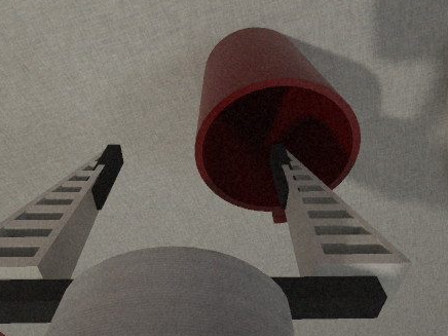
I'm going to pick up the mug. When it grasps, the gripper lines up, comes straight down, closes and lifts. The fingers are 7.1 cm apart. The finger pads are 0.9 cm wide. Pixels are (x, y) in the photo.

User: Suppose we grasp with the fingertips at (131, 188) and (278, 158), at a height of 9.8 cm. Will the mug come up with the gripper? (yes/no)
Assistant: no
